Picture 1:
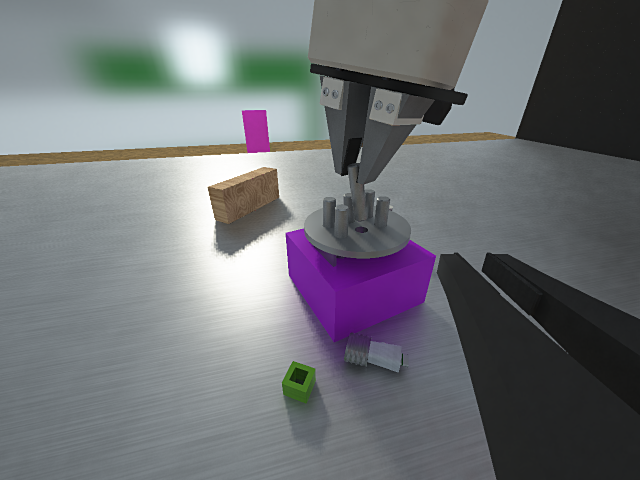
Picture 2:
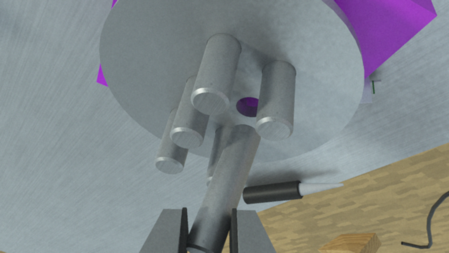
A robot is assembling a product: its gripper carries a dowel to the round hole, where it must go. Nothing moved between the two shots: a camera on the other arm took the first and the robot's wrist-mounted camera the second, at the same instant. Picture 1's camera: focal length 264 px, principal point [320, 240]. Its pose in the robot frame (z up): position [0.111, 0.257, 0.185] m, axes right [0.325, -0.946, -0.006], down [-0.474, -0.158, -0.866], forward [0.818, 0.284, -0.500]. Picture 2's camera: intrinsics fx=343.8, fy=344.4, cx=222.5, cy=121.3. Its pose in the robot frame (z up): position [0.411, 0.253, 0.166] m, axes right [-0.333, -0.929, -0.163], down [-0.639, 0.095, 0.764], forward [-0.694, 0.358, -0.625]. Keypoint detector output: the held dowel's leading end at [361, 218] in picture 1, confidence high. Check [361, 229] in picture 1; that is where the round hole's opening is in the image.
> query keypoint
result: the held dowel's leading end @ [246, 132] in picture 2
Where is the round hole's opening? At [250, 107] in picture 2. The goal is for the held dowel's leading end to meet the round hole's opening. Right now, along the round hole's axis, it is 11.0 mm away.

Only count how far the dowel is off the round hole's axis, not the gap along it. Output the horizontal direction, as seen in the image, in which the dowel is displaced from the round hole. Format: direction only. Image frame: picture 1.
left

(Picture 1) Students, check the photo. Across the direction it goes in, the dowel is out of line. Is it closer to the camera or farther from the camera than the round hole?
Closer

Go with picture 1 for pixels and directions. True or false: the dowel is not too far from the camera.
True

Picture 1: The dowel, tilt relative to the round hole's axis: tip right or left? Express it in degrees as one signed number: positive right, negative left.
+11

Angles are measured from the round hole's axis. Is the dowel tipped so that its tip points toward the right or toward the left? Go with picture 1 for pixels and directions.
Its tip points toward the right.
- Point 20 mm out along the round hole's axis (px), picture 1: [363, 208]
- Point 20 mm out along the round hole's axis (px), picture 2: [244, 149]
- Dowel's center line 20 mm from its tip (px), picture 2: [229, 178]
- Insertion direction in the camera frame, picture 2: [0.16, -0.76, 0.62]
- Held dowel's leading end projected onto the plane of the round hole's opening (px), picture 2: [250, 110]
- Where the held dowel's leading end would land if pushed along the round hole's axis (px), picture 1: [360, 230]
